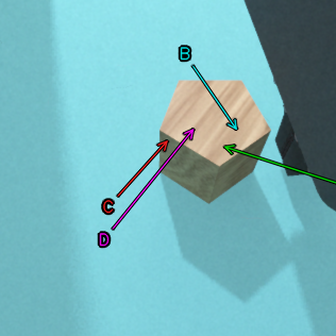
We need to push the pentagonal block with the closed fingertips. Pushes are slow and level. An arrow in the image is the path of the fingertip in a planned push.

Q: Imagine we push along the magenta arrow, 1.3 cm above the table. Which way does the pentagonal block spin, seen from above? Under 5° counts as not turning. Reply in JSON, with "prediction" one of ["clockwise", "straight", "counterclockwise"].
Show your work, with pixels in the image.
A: The push goes from (112, 228) to (192, 129).
In the image, it goes mostly up.
The center of mass is at (209, 138). Projected to the push's height, it's at (208, 143).
The push's line passes left of the center of mass.
Pushing up, left of the center of mass, turns it clockwise.
Answer: {"prediction": "clockwise"}
